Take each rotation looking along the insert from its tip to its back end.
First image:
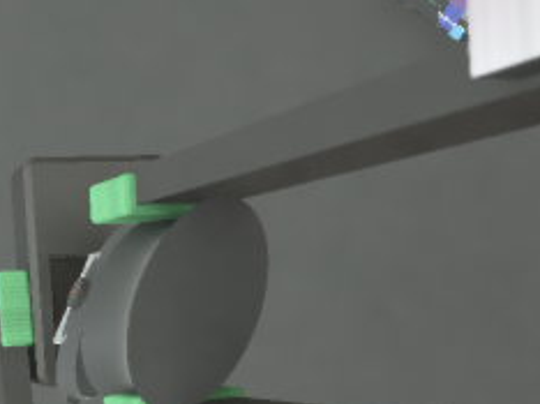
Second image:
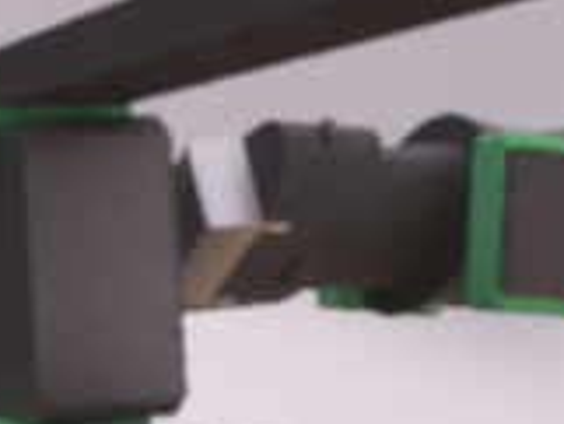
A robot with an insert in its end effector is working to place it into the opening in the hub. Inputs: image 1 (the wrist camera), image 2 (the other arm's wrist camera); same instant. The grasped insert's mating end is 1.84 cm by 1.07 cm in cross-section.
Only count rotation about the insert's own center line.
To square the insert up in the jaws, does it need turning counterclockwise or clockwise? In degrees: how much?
clockwise, 28 degrees
